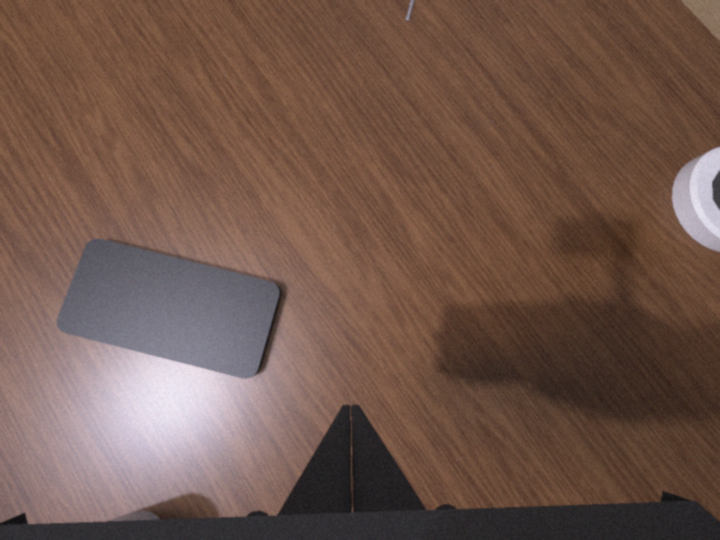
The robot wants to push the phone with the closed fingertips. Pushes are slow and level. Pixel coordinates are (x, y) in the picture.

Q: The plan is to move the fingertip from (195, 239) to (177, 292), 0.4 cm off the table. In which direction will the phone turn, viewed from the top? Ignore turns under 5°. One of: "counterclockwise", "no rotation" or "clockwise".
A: no rotation
